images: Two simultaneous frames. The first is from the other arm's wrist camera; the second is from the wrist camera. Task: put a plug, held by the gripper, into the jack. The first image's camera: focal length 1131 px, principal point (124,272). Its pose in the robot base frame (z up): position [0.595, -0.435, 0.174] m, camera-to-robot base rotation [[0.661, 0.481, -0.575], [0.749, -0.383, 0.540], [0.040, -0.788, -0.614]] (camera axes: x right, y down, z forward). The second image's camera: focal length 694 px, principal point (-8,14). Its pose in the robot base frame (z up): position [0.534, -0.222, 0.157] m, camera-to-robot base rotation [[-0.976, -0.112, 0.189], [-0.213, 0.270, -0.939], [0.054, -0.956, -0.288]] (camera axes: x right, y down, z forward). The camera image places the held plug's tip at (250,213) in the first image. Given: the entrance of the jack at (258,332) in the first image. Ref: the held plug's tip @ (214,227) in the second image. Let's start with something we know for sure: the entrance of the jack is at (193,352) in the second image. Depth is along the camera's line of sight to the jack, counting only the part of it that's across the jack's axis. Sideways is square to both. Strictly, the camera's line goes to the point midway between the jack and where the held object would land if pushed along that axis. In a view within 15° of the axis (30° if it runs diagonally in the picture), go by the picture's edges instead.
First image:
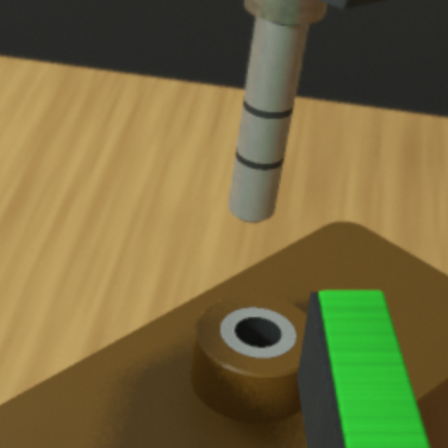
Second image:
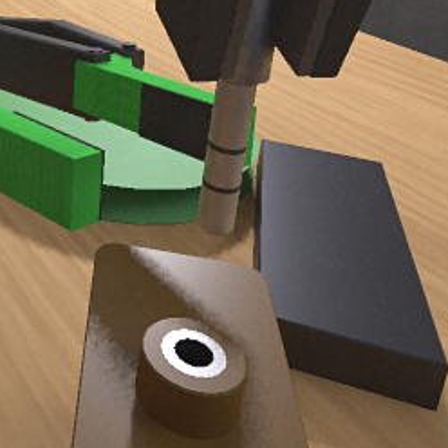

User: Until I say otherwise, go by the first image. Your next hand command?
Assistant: Move the plug 3.4 mm to the right and 3.2 mm away from the viewer. Then slide it straight in.

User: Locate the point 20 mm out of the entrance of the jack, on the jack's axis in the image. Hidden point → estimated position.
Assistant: (274,223)

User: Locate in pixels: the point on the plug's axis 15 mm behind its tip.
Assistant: (266,116)

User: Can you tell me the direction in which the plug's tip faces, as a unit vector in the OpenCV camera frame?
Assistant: [-0.07, 0.79, 0.61]

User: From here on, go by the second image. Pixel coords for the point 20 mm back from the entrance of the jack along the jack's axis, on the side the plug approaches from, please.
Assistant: (209,259)

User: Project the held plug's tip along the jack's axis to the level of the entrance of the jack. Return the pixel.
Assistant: (195,335)

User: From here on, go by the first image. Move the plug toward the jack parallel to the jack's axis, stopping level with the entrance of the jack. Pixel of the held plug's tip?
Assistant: (233,342)

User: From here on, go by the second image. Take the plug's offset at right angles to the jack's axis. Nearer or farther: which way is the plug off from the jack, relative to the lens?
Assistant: Farther

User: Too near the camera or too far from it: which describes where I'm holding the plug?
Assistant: Too far from it.
